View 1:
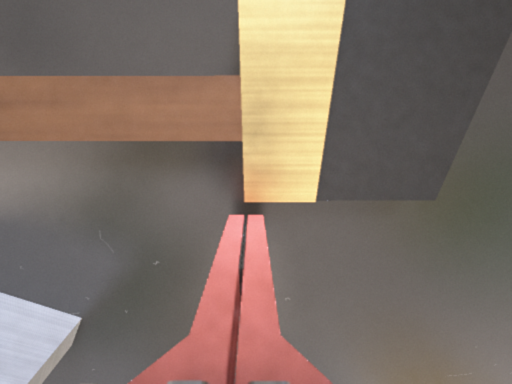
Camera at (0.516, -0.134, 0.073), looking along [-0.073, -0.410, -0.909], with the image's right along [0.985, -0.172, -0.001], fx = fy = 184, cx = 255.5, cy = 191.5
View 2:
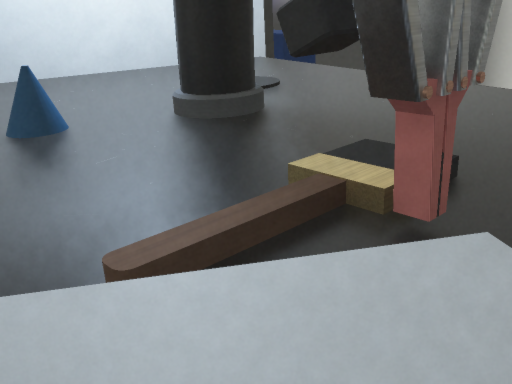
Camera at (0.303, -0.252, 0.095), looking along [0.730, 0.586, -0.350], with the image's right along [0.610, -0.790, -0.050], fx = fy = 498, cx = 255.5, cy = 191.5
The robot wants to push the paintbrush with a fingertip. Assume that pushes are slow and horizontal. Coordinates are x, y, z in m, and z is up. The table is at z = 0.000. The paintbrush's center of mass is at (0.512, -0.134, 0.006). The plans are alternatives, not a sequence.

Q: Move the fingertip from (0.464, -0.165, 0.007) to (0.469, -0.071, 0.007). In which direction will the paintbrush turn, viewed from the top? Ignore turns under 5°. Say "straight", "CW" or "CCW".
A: CW

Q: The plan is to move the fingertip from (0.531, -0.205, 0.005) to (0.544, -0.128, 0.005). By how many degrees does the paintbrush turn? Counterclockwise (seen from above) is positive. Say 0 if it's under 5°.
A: 23

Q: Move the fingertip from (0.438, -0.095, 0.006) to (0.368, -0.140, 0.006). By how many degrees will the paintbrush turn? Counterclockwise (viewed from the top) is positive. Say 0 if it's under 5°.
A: 13

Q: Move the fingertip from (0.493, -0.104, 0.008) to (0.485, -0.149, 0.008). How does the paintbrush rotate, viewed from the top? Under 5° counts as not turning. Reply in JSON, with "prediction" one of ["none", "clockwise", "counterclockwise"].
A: {"prediction": "counterclockwise"}

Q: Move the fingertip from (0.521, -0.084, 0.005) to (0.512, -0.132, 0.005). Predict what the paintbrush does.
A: It slides along with almost no turn.

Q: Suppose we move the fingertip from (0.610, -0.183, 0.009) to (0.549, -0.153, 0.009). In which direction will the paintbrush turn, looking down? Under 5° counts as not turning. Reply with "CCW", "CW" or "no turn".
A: no turn

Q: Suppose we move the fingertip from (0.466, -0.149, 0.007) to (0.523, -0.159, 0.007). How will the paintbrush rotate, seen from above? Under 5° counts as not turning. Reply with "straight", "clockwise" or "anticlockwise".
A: anticlockwise

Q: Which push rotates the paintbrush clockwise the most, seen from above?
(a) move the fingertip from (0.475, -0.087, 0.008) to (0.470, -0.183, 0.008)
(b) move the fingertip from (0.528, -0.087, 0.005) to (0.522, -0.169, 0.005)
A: (b)

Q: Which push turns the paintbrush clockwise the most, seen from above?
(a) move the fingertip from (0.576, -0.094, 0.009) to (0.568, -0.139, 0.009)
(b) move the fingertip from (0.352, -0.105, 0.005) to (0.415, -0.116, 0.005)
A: (a)
